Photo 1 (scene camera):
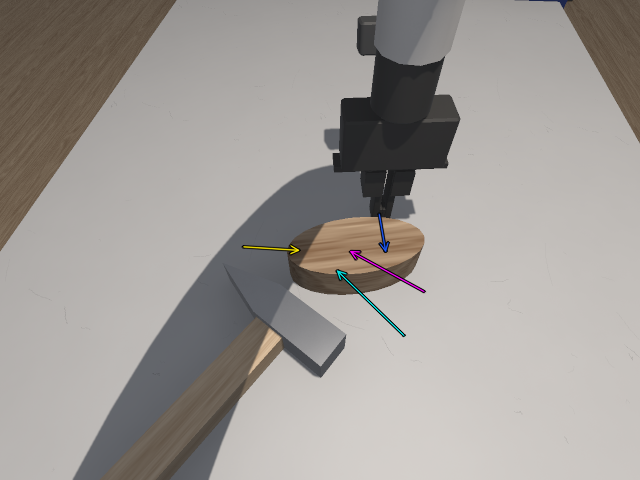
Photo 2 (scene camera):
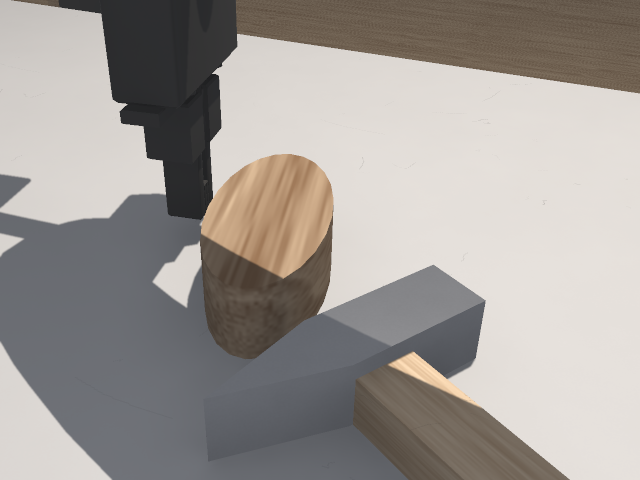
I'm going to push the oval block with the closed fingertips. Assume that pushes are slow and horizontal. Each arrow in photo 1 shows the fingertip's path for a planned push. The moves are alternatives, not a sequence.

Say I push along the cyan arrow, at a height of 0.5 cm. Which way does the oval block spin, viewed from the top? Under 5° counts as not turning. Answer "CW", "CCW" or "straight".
CW

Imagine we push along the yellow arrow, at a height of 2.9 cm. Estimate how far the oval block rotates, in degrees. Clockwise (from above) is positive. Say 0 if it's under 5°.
0

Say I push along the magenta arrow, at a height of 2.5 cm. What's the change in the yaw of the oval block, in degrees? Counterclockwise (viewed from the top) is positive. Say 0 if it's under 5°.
0
